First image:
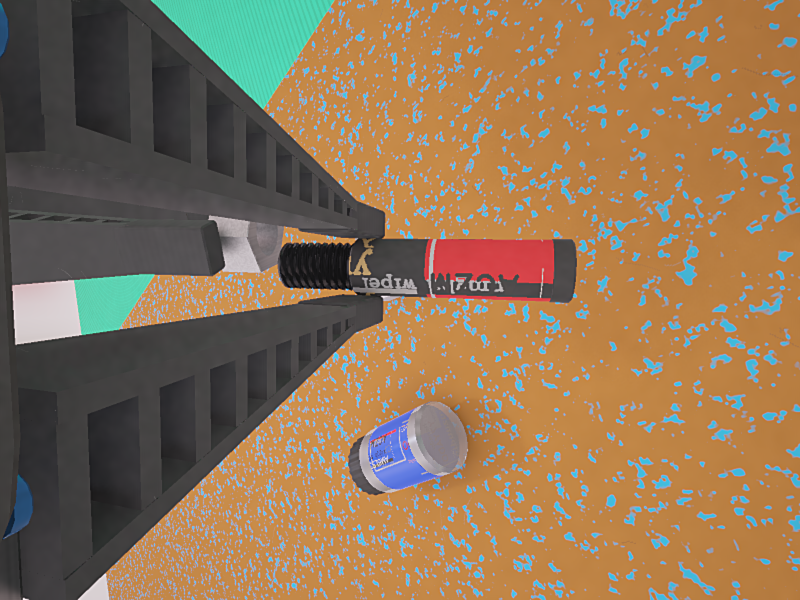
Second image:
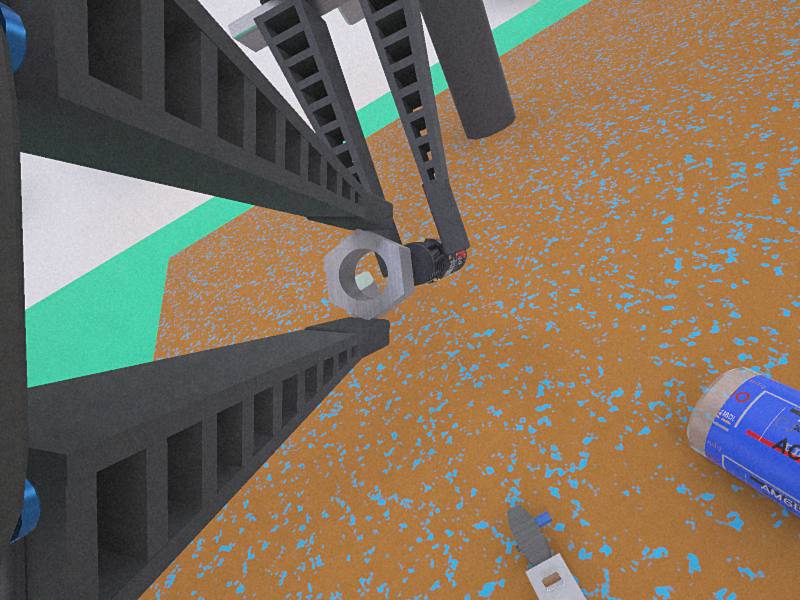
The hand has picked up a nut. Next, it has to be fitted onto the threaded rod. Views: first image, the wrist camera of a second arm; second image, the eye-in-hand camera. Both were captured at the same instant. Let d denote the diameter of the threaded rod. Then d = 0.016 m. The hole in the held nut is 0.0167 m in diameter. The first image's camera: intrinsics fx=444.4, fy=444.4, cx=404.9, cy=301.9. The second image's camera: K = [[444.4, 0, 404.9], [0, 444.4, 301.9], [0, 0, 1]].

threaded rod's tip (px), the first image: (288, 265)
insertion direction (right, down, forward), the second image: [0.24, -0.14, 0.96]
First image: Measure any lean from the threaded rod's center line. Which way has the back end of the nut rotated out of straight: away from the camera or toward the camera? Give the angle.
Toward the camera, 5°
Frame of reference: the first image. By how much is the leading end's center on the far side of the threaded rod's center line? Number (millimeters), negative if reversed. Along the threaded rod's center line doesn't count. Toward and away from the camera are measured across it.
-0.2
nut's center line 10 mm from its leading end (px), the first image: (239, 230)
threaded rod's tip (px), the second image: (412, 264)
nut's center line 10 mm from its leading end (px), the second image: (367, 274)
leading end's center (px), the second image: (377, 274)
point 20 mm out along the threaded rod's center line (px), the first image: (234, 264)
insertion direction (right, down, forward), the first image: [0.98, 0.04, -0.21]
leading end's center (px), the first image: (267, 230)
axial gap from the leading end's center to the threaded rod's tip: 7.1 mm
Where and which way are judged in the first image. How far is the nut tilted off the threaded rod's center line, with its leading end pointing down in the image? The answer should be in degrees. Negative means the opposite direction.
0
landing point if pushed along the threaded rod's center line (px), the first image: (287, 230)
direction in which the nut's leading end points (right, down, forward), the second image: [0.27, -0.06, 0.96]
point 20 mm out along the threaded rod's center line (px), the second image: (398, 268)
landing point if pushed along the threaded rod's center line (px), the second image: (383, 273)
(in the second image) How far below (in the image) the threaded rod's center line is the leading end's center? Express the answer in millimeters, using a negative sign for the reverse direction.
0.4
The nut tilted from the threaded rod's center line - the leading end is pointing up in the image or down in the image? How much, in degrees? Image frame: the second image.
down, 5°
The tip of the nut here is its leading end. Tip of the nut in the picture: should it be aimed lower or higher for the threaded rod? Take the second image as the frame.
higher
